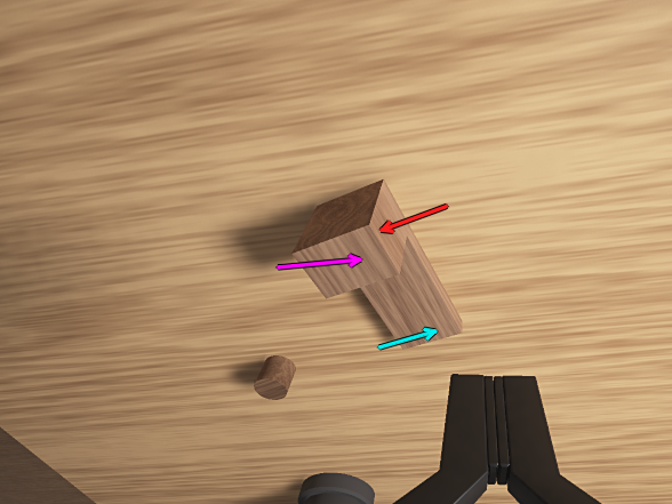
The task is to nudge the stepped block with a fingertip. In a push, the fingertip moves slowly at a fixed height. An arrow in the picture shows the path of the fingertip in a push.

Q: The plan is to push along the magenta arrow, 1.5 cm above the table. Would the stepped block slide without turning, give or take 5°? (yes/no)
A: yes
